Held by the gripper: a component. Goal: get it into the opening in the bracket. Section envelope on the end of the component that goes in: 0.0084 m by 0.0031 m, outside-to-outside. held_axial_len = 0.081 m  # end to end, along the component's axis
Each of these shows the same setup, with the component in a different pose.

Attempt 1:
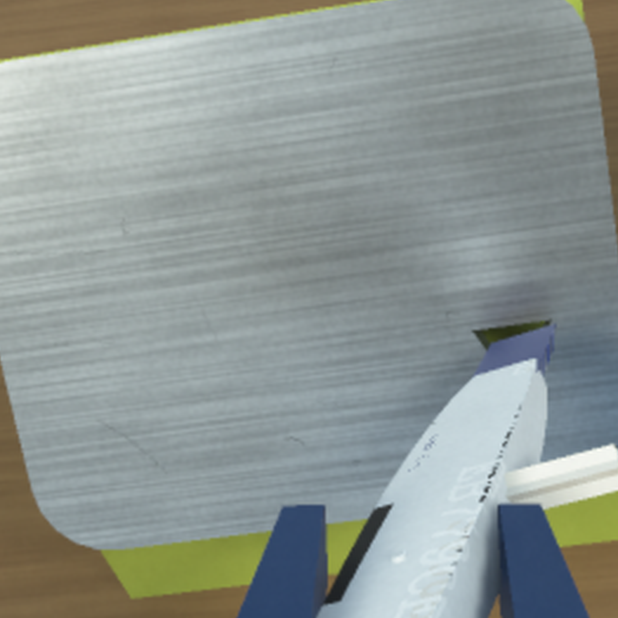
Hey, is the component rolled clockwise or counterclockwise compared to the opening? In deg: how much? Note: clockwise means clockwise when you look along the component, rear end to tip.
Counterclockwise, 12°

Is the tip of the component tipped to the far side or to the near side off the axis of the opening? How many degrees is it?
Near side, 1°

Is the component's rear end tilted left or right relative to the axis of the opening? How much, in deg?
Left, 11°

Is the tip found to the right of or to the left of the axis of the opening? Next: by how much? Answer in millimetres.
Right, 1.7 mm
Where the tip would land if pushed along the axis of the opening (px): (526, 333)

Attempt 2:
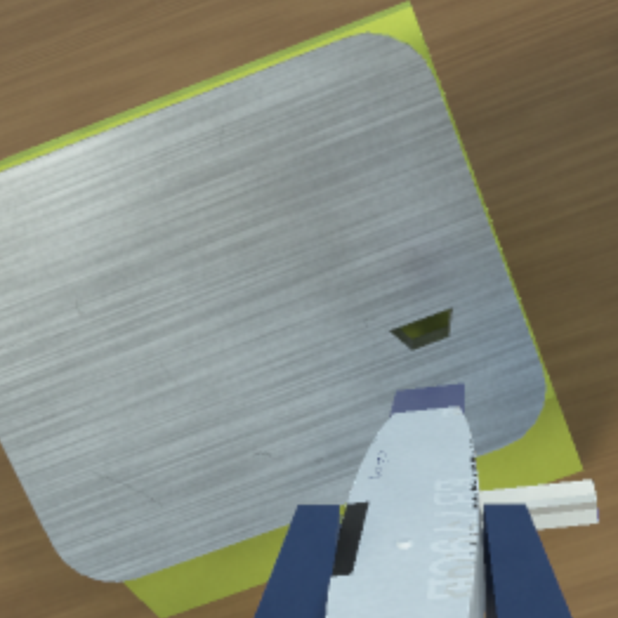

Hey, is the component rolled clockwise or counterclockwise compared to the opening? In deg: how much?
Clockwise, 14°

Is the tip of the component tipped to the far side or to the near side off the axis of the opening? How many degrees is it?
Far side, 7°

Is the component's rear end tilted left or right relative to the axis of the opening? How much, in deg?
Left, 3°

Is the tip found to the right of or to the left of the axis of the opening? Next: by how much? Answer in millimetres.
Right, 0.2 mm
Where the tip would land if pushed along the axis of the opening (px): (426, 330)

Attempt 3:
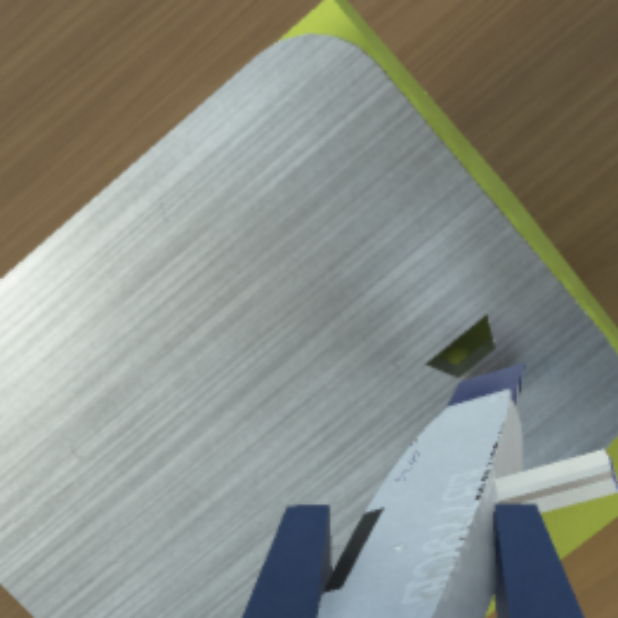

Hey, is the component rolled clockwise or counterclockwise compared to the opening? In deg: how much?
Clockwise, 21°

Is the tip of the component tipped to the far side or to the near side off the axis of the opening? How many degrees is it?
Far side, 5°

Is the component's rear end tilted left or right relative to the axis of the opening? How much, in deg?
Left, 9°

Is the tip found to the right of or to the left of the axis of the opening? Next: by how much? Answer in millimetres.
Right, 2.9 mm
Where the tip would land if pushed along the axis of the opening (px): (495, 378)

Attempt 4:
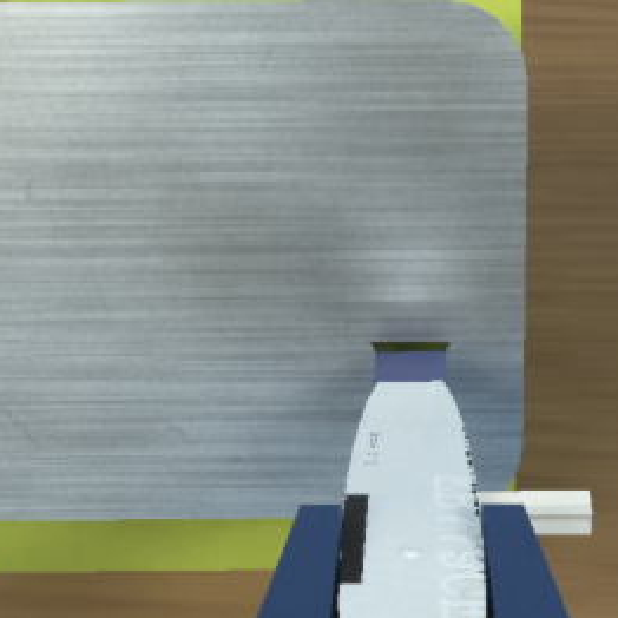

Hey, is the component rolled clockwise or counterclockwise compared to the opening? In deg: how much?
0°

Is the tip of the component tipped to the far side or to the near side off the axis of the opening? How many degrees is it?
0°

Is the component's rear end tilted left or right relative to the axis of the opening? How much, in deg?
0°

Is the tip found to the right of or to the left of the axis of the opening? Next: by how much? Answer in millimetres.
0.0 mm
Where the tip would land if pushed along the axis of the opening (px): (410, 357)

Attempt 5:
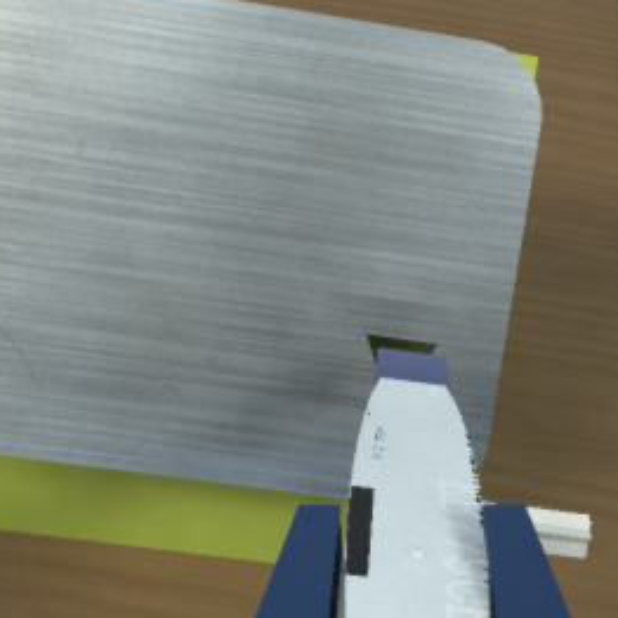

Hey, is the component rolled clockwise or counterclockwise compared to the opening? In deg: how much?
Counterclockwise, 1°

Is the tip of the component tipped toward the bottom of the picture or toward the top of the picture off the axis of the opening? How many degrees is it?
Up, 6°

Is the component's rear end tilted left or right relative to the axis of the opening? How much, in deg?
Left, 4°

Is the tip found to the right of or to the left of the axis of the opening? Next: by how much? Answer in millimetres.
Right, 0.2 mm
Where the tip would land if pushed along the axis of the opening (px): (401, 340)

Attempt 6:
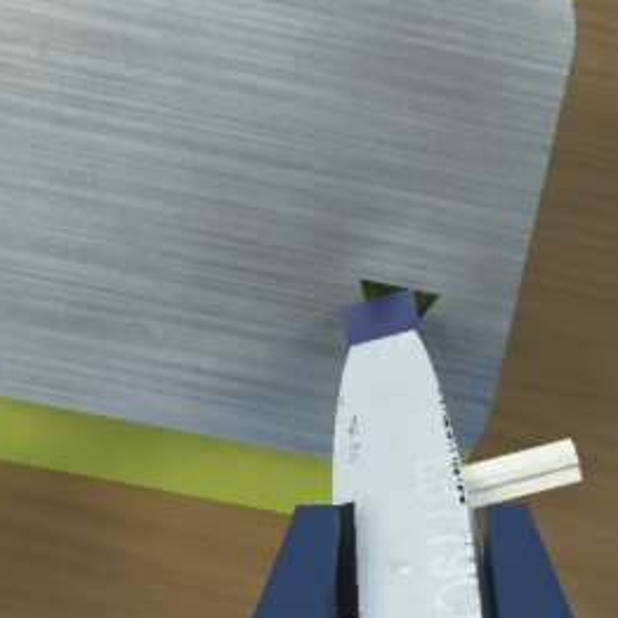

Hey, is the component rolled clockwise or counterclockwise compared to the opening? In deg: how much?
Counterclockwise, 26°

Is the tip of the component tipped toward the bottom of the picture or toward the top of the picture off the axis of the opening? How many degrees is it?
Up, 8°

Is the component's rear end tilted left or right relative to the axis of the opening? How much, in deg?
Right, 3°

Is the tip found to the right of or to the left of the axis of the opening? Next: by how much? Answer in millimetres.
Left, 1.7 mm
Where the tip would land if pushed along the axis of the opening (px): (382, 307)
